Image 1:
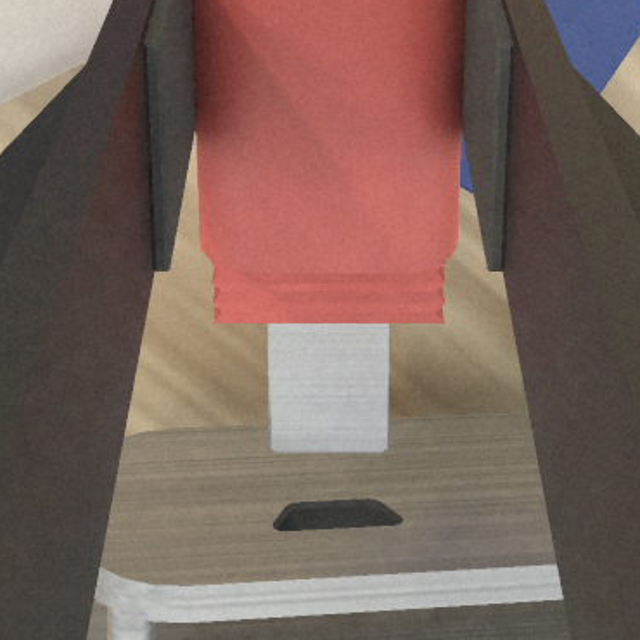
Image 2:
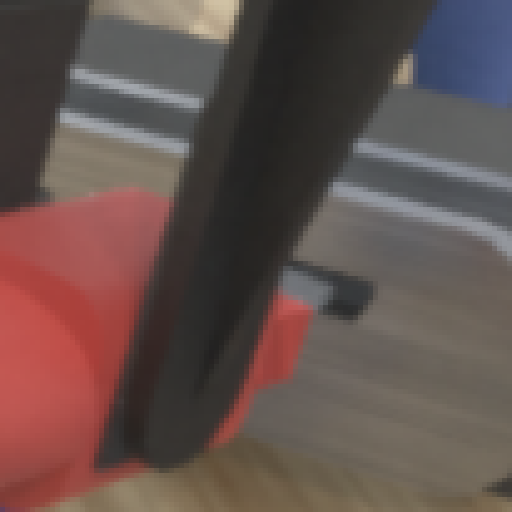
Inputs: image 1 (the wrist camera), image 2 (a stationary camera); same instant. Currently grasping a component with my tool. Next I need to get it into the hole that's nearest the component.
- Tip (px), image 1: (328, 441)
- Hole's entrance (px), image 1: (335, 514)
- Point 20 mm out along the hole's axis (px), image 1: (341, 343)
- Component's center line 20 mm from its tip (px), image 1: (328, 273)
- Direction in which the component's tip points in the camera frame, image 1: [0.00, 0.93, 0.36]
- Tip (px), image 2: (287, 284)
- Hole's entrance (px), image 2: (321, 290)
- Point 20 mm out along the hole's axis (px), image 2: (226, 333)
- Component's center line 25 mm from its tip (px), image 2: (174, 316)
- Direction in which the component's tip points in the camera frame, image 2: [0.62, -0.21, 0.76]
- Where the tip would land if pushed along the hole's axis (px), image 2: (338, 261)
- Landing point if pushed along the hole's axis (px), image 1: (325, 535)
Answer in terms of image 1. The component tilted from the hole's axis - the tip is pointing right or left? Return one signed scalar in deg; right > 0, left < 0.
1
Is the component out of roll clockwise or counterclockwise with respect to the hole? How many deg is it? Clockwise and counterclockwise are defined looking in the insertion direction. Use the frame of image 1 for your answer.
8° clockwise
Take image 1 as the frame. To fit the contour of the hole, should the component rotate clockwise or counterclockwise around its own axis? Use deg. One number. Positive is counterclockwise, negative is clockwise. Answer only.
8
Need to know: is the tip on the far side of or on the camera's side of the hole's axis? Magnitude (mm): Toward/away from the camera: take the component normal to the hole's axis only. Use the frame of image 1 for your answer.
4 mm to the camera's side
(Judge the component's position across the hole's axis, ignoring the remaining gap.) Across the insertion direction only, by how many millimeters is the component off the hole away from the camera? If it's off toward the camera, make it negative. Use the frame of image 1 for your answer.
-4 mm
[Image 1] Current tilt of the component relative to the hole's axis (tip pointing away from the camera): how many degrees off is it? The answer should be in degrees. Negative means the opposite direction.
7
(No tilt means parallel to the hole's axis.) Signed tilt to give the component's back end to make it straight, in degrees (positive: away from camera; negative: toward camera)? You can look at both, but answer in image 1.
+7°
